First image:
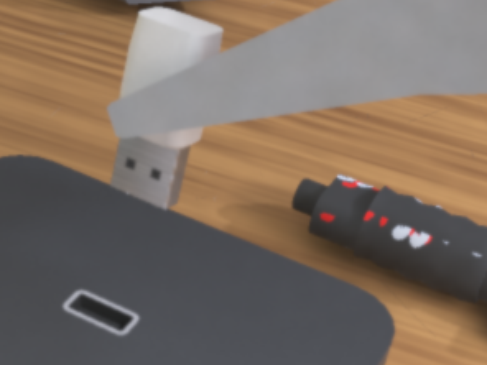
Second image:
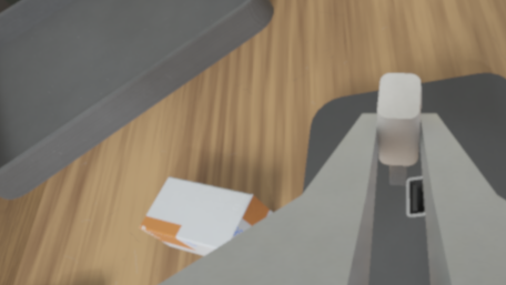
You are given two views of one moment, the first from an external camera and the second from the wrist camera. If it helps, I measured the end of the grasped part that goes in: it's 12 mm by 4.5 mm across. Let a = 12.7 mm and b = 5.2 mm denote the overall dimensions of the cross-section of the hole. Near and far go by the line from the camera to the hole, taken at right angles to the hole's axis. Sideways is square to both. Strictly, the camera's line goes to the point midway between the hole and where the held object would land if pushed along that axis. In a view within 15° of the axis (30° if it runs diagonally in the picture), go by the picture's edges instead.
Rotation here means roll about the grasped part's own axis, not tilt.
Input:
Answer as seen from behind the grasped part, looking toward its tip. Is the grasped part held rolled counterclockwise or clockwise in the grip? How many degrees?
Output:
Clockwise, 3°
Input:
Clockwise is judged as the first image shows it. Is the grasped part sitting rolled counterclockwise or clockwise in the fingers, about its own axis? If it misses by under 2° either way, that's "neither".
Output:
Clockwise
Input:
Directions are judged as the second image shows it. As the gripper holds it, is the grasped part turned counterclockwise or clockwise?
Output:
Clockwise
